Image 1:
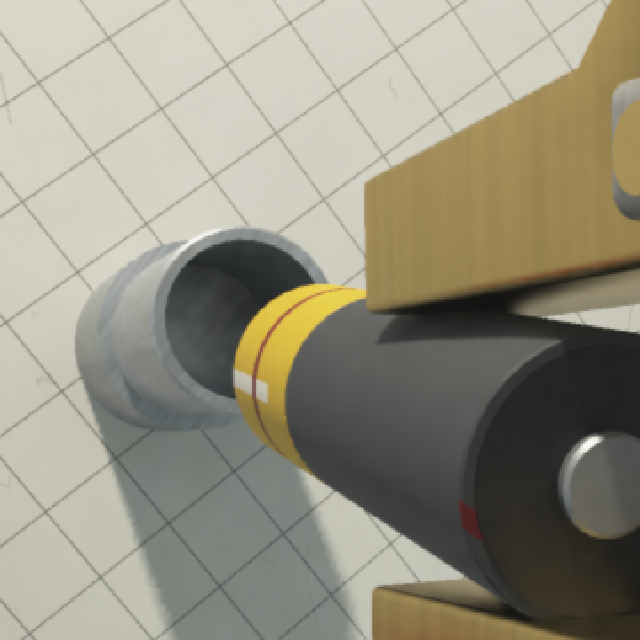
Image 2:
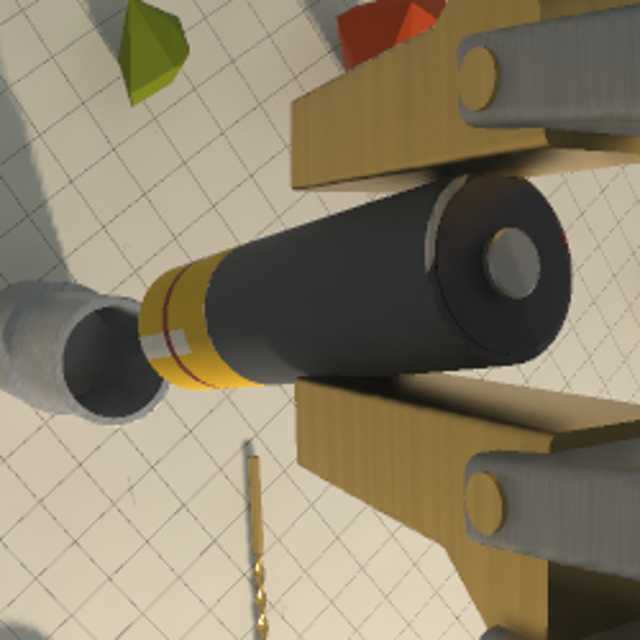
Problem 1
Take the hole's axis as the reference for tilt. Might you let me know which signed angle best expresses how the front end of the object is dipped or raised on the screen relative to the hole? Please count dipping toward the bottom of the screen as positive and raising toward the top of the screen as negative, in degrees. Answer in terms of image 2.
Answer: +8°
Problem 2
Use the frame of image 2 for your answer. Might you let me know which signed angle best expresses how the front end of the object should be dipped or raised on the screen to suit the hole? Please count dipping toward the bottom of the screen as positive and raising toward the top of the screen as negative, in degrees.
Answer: -8°
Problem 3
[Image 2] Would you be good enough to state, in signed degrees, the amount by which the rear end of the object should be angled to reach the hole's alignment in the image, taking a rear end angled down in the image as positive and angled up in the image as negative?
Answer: +8°
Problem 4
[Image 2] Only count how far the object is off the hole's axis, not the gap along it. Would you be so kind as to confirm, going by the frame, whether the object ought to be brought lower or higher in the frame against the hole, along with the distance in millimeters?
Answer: Lower, 7.9 mm
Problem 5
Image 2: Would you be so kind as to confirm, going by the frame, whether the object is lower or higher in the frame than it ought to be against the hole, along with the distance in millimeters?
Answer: Higher, 7.9 mm
